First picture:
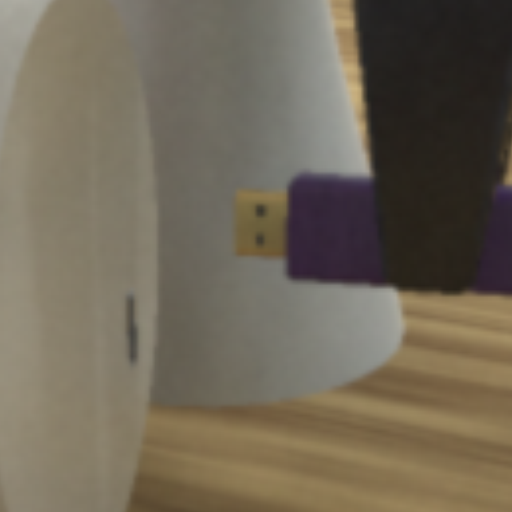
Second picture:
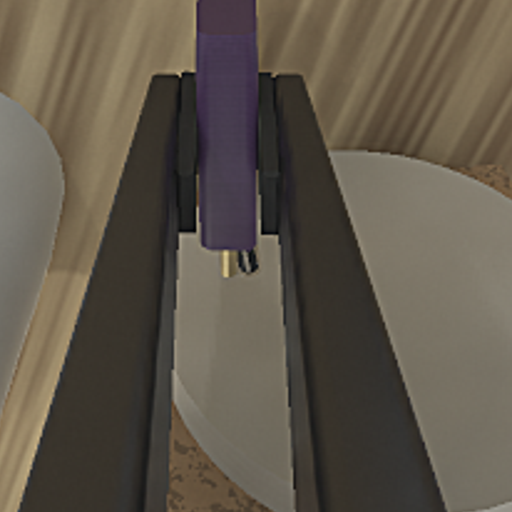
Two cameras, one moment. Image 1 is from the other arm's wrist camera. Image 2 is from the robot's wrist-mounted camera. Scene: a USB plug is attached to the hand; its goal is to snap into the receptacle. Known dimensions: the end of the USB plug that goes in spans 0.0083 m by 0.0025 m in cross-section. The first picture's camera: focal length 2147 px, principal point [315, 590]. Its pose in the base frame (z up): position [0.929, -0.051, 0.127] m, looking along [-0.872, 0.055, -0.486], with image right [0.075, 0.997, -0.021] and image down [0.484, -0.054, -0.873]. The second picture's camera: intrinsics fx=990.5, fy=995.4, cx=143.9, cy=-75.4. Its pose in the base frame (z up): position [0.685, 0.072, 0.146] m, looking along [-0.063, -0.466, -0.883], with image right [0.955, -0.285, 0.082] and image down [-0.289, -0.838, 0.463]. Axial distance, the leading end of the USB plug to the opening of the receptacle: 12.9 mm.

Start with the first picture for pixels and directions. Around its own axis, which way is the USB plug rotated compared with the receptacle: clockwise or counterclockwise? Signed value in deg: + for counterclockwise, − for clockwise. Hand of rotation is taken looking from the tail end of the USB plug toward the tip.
-9
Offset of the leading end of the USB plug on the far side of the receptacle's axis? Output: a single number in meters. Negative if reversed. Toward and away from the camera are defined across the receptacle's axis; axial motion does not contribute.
-0.0001
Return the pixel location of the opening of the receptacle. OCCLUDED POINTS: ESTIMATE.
[131, 328]
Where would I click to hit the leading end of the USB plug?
[236, 221]
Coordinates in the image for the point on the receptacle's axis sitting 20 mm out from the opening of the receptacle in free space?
[287, 336]
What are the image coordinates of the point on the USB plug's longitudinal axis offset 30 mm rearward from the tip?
[476, 238]
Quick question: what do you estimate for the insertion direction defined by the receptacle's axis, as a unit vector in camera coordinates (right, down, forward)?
[-0.98, -0.07, 0.16]
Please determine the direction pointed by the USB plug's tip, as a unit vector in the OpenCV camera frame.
[-0.99, -0.09, 0.14]
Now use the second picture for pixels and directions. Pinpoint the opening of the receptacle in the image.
[245, 252]
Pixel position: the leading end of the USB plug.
[228, 257]
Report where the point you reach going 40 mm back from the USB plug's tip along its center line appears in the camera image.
[226, 32]
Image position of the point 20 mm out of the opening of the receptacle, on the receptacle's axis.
[246, 161]
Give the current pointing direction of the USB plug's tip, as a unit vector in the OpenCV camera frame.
[0.04, 0.90, 0.44]
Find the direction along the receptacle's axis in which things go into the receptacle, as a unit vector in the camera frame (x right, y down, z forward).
[0.04, 0.88, 0.47]
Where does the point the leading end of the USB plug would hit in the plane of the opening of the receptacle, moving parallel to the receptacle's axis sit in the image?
[228, 317]
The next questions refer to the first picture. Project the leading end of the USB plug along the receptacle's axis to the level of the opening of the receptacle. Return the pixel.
[135, 217]
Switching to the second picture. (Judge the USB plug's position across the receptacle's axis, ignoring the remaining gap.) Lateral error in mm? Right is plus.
-2.7 mm
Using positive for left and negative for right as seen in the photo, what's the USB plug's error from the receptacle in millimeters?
+2.7 mm
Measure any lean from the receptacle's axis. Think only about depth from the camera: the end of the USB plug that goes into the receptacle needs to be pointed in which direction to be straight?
Away from the camera
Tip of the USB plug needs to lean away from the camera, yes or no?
Yes
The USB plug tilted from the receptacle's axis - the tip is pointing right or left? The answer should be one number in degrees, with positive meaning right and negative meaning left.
+1
